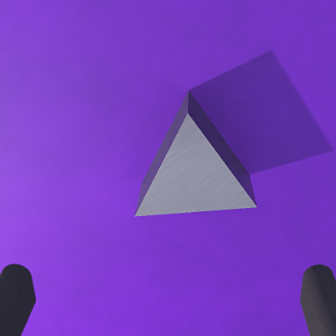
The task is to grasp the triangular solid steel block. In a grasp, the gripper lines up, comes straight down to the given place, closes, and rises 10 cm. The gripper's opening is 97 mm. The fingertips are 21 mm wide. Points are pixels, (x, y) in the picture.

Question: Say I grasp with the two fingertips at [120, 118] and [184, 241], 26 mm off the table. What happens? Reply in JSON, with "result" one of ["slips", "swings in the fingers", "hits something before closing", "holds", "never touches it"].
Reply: {"result": "slips"}
